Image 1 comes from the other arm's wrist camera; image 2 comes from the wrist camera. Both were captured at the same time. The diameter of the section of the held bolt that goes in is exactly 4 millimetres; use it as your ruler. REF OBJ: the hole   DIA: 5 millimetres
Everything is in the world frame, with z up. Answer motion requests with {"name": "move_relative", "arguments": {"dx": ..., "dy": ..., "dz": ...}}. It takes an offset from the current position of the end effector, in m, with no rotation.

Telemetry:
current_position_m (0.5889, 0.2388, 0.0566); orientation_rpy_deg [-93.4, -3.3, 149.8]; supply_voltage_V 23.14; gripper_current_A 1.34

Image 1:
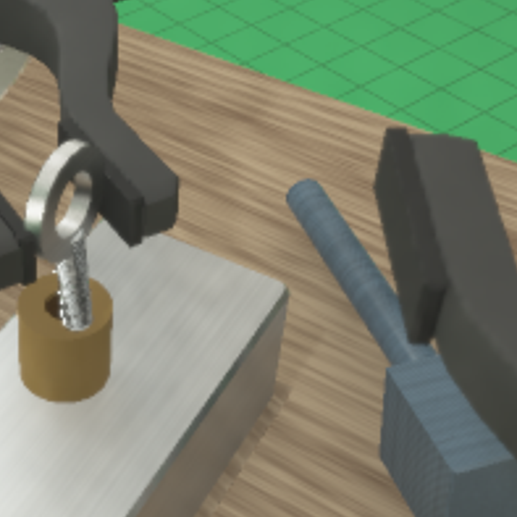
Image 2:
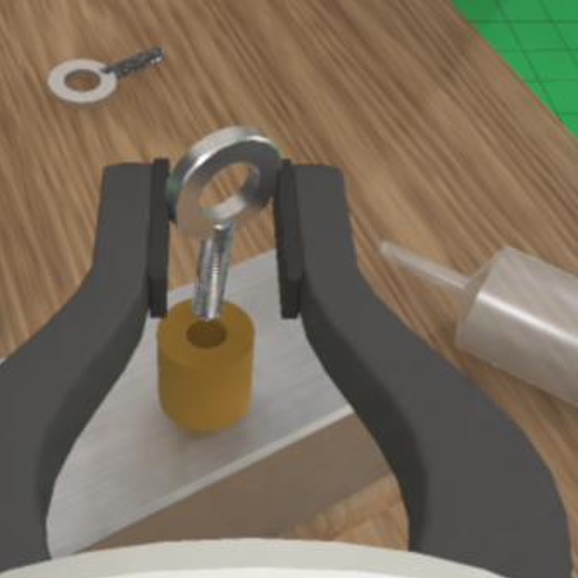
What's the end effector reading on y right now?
0.2388
